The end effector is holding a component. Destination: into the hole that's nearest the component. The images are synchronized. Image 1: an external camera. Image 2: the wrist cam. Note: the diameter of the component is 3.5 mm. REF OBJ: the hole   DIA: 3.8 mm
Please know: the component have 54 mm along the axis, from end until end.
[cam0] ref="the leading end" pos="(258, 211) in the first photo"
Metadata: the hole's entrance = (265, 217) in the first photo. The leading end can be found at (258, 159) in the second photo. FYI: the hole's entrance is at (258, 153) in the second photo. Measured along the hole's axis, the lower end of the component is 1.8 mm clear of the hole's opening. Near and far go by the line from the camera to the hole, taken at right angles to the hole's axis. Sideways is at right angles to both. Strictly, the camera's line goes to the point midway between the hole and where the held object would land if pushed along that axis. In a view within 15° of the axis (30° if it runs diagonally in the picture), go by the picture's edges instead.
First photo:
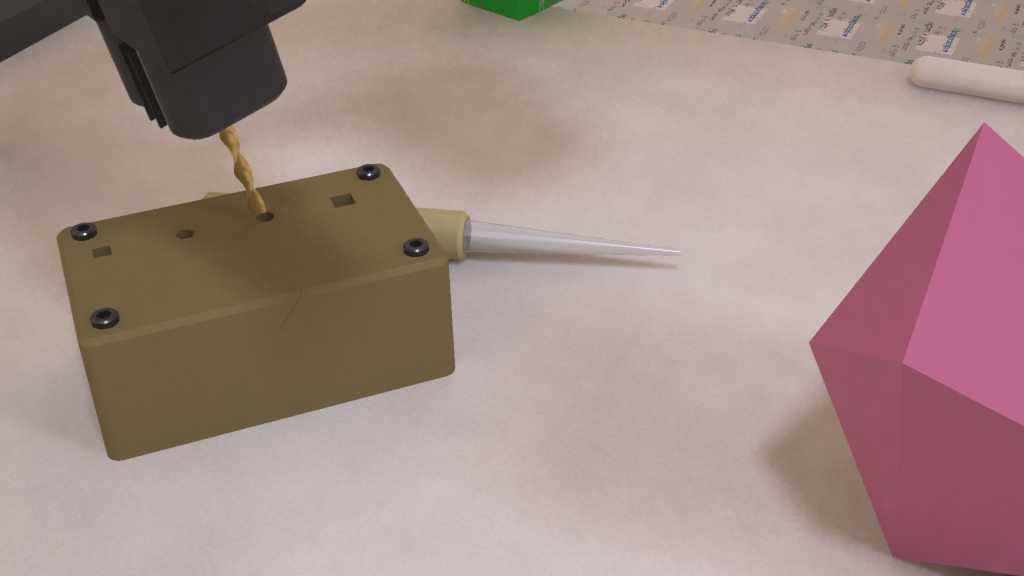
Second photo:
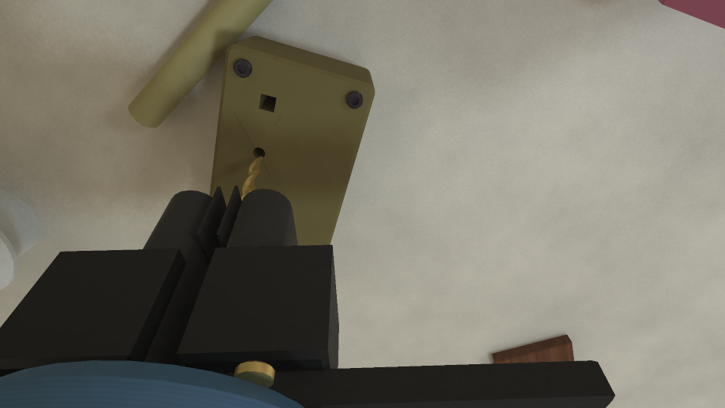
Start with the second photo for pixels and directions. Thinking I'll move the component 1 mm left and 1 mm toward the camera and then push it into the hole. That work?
Not yet. Tilt the component's tail end 6.2° left and 9.5° toward the camera, pivoting on its leading end. Then make that move, and slide it straight in.
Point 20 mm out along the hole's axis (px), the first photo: (252, 129)
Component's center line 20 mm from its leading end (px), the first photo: (226, 131)
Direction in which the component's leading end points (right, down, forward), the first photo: [0.18, 0.74, 0.65]
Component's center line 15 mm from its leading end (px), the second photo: (248, 188)
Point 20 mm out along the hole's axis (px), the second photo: (243, 179)
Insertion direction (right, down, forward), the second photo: [-0.03, -0.47, 0.88]
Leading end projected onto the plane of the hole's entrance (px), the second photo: (259, 157)
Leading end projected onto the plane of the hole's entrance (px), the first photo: (259, 219)
